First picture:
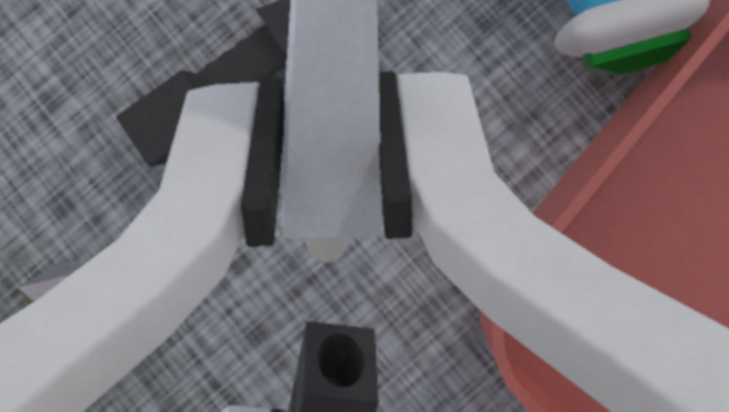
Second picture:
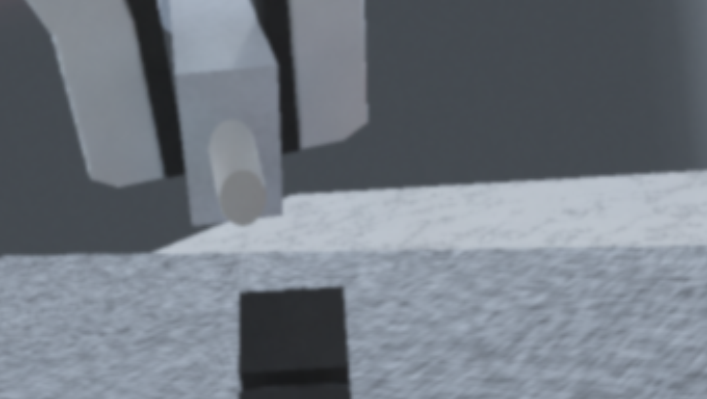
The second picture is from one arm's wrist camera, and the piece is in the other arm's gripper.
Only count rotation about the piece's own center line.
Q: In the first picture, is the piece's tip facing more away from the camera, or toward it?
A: away
